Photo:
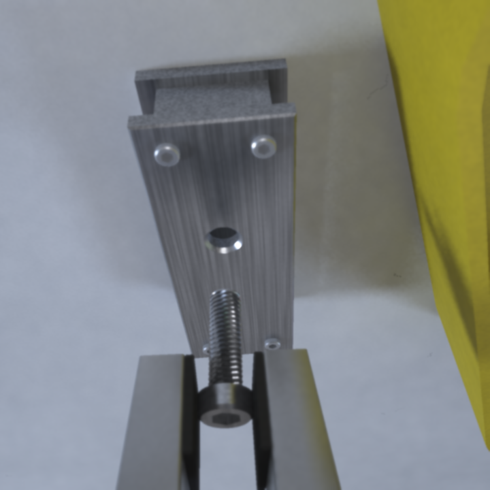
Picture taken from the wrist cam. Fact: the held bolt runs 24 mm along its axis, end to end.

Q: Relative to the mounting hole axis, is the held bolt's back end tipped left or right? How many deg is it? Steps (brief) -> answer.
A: Tip at x=225, y=297
20 mm back along its center line: x=225, y=396
If it were straight, that would be at x=229, y=395
The difference has a component of 3.4 px left
At about 6.02 px/mm, that's 3.4 / 6.02 = 0.6 mm
Its back end leans asin(0.6 / 20) = 2° that way, so its tip points right
Answer: Left, 2 deg
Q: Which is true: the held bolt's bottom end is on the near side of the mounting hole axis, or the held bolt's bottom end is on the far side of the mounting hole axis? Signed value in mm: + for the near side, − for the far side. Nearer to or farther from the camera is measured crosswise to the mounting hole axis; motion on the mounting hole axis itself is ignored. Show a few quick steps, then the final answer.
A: Tip at x=225, y=297, mounting hole at x=223, y=240
Gap along the axis ≈ 11.3 mm
Pushed straight in, it lands at x=223, y=252
Its miss has a component of 11.9 px to the far side
Scale that way ≈ 3.25 px/mm
Offset = 11.9 / 3.25 = 3.7 mm
Answer: -3.7
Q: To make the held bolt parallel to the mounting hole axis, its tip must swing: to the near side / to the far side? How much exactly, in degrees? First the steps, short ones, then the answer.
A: Tip at x=225, y=297
20 mm back along its center line: x=225, y=396
If it were straight, that would be at x=229, y=395
The difference has a component of 0.7 px to the far side
At about 2.66 px/mm, that's 0.7 / 2.66 = 0.3 mm
Its back end leans asin(0.3 / 20) = 1° that way, so its tip points to the near side
Answer: Far side, 1 deg
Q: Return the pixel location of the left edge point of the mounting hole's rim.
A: x=207, y=241
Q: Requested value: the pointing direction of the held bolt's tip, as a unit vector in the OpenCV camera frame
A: [-0.03, -0.76, 0.64]
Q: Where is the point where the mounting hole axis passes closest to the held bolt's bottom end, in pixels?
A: x=225, y=285
